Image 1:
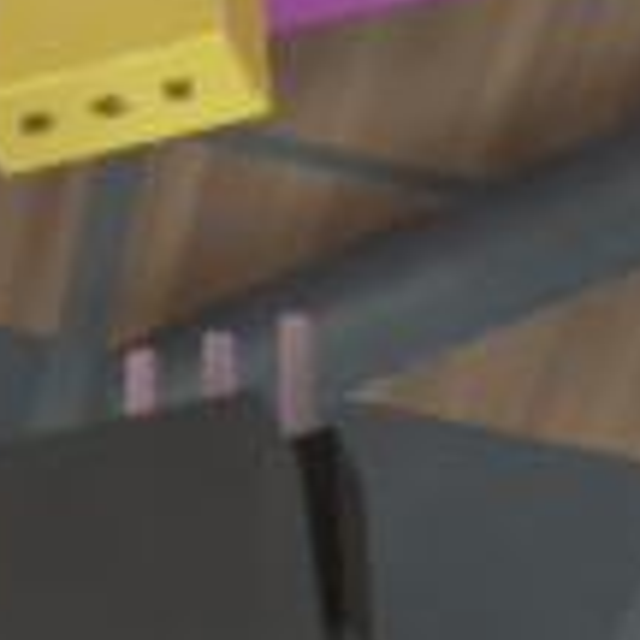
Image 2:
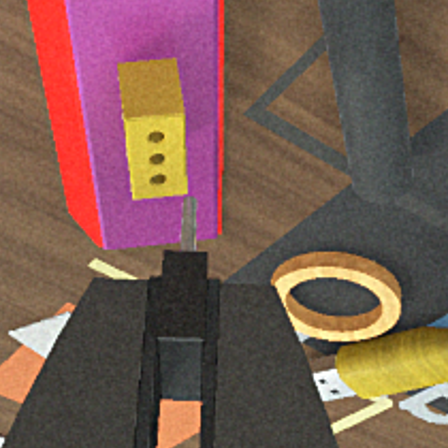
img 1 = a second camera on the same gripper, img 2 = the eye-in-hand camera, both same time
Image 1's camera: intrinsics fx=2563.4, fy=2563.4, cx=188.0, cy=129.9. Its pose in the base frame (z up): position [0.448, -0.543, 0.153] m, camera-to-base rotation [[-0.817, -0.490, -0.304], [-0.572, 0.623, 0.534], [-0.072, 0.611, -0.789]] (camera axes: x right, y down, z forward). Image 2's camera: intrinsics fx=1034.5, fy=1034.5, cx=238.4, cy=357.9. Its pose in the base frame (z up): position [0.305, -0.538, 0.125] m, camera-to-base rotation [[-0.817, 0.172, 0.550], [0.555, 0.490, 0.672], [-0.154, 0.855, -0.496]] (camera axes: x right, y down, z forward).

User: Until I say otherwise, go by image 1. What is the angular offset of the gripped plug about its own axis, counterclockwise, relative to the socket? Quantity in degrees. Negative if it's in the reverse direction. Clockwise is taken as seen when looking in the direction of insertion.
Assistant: -1

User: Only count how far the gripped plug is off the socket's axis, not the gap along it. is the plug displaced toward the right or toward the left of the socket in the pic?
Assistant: toward the right

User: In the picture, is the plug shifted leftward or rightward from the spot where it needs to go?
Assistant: It's shifted rightward.

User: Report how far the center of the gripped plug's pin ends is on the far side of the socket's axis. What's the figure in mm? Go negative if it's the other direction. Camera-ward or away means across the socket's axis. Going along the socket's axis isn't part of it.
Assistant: +1.0

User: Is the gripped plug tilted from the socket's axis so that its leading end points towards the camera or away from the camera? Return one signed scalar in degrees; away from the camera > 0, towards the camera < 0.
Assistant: +10

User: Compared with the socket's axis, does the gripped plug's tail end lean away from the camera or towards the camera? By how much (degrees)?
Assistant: 10° towards

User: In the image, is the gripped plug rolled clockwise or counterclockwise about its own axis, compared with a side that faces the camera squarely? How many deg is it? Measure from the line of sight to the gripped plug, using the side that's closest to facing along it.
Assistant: 18° counterclockwise
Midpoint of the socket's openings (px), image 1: [110, 110]
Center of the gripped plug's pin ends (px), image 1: [219, 341]
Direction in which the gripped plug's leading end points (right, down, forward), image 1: [0.00, -0.70, 0.72]
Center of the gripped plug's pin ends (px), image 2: [190, 223]
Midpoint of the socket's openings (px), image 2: [157, 160]
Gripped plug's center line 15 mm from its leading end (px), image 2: [184, 307]
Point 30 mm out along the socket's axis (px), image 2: [180, 317]
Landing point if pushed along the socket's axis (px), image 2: [176, 133]
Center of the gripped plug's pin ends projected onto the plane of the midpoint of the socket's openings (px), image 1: [209, 116]
